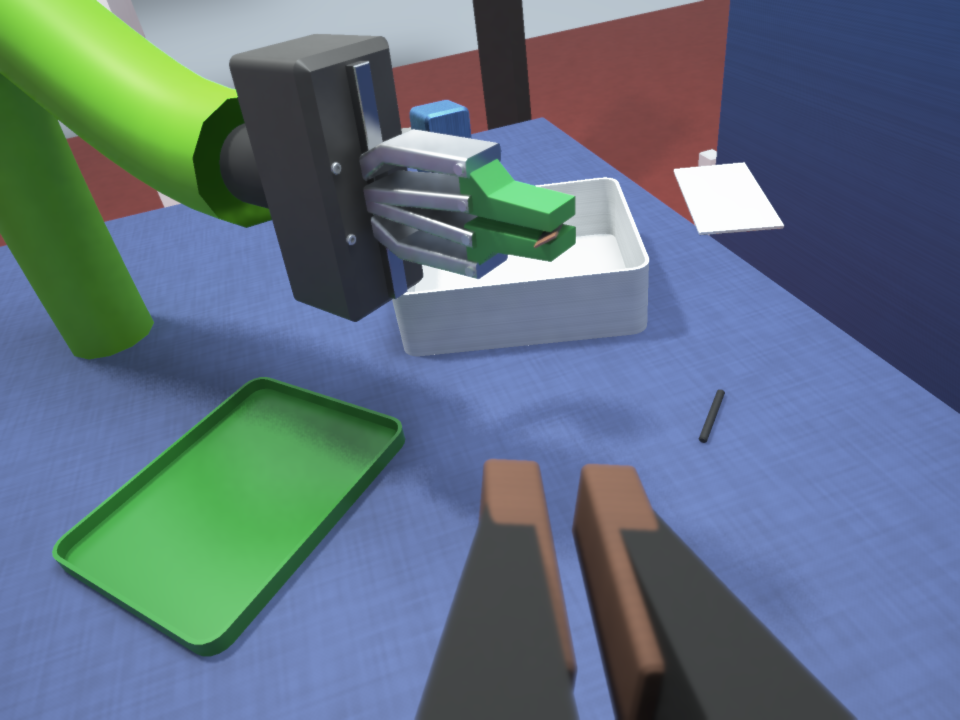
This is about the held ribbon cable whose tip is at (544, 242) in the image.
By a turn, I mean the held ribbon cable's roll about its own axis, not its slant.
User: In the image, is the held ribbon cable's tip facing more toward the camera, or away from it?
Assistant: Toward

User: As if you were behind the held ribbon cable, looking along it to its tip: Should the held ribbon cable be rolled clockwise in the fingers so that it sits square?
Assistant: No
